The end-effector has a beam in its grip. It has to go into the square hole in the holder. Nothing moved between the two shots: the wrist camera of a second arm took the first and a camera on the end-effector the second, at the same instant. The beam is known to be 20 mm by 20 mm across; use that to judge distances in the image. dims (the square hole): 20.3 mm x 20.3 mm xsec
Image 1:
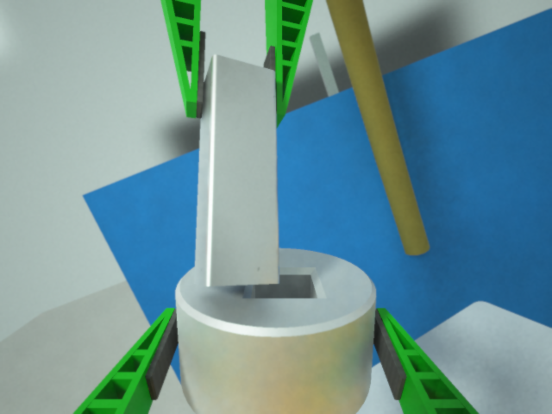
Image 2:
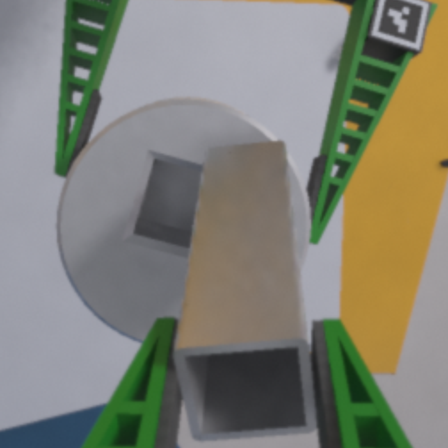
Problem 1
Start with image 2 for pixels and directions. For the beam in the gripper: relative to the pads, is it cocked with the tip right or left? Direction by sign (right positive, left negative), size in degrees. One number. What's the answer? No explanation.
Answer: 0
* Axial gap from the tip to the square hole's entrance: 4.7 mm
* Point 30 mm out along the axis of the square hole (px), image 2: (177, 238)

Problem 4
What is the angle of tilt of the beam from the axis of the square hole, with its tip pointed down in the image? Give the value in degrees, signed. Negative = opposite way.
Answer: -21
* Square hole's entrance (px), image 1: (283, 281)
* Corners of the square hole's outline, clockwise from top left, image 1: (254, 269), (310, 269), (318, 295), (249, 295)
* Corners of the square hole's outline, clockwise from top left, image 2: (153, 159), (230, 180), (208, 255), (131, 235)
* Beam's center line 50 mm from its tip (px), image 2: (248, 324)
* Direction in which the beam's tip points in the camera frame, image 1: [0.02, 0.98, -0.21]
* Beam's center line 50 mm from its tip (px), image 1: (236, 122)

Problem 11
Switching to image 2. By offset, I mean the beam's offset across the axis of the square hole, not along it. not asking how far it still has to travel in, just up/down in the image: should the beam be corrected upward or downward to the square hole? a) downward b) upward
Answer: a

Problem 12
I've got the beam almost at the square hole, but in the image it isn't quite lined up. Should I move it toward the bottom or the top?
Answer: bottom
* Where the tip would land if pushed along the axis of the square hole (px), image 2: (247, 176)
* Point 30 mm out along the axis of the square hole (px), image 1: (283, 190)
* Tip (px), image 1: (234, 283)

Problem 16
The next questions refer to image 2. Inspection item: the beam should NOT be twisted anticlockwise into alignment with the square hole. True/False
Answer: True

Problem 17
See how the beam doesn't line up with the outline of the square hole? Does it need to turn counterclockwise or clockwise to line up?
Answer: clockwise

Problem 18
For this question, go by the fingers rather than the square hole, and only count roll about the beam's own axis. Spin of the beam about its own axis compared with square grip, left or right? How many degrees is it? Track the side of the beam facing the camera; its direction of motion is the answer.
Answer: Left, 7 deg
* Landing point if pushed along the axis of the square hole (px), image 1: (235, 298)
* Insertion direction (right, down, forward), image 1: [0.00, 0.99, 0.17]
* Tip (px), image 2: (249, 179)
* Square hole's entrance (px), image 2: (181, 208)

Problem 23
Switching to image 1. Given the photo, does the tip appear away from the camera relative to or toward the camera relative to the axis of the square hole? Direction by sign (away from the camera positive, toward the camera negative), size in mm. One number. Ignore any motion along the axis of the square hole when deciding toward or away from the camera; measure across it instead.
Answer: -11.6
